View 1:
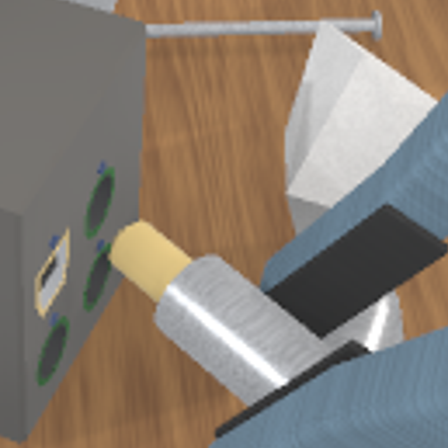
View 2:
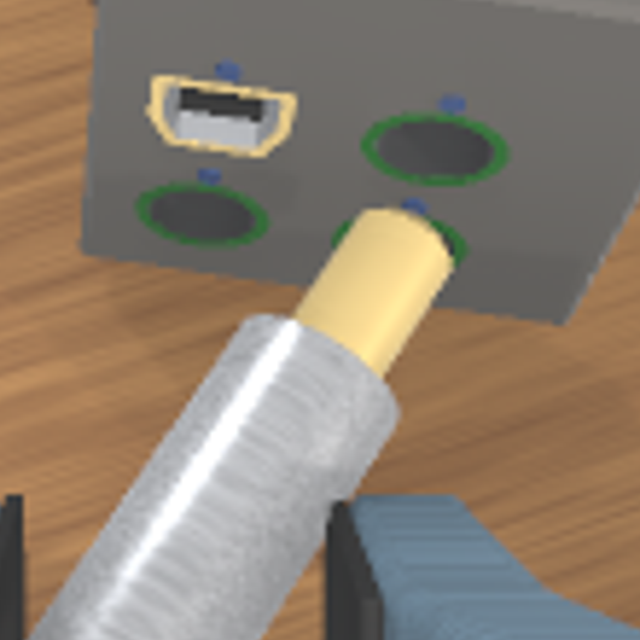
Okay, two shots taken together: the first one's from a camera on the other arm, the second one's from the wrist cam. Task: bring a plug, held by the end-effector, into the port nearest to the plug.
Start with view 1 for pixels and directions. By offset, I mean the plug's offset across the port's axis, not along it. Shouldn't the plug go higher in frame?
Yes
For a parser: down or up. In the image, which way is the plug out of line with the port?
down
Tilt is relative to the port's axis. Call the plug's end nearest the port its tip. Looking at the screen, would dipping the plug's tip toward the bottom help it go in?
Yes
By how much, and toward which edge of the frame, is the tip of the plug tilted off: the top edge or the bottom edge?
18° toward the top edge
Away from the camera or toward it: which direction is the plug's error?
Away from the camera.
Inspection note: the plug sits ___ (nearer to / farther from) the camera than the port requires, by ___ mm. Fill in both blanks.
Farther from, 3.7 mm
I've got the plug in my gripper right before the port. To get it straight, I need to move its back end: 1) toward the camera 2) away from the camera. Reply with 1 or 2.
2
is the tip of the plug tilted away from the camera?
yes
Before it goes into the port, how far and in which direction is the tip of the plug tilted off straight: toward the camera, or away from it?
17° away from the camera
